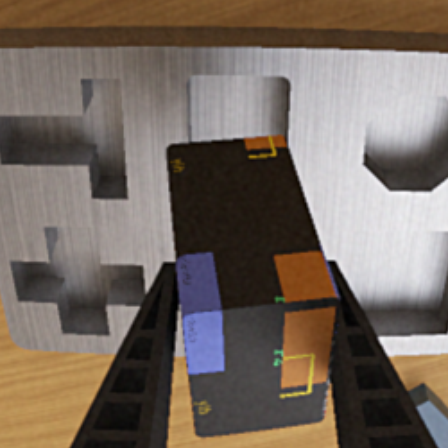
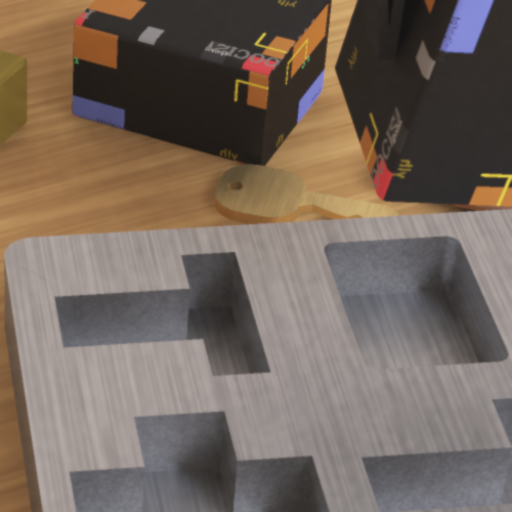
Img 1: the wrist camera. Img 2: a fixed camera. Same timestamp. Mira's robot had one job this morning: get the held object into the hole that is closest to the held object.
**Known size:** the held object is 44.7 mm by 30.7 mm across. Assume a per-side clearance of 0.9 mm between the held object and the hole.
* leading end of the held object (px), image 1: x=227, y=207
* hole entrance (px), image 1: x=238, y=142
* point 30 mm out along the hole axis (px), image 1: x=237, y=189
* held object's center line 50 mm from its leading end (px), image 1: x=257, y=354
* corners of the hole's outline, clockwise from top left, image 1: x=186, y=75, x=291, y=76, x=285, y=204, x=189, y=203
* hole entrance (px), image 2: x=413, y=300
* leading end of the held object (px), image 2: x=422, y=133
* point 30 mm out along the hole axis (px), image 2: x=429, y=192
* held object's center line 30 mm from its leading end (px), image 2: x=464, y=23
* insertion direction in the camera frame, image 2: [0.01, 0.79, 0.62]
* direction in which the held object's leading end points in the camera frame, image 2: [-0.14, 0.70, 0.70]
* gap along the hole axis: 0.0439 m
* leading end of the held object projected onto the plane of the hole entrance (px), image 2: x=400, y=293
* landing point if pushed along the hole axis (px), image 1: x=230, y=135
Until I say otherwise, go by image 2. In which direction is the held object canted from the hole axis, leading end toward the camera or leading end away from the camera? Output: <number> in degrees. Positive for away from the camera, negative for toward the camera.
5
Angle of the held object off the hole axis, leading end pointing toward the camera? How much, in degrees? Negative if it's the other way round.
-5
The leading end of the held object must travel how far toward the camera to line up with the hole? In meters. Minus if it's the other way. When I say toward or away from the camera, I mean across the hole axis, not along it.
0.0016
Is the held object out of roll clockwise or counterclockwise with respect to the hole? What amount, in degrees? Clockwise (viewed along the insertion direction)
counterclockwise, 1°
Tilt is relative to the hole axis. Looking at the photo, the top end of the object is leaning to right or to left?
right
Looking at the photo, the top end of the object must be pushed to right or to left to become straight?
left
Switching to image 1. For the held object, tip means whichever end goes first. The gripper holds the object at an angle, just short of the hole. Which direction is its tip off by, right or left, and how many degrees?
Left, 8 degrees
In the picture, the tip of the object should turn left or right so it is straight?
right
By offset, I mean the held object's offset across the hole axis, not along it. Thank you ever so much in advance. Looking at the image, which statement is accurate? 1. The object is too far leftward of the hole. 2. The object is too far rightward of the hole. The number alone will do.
1
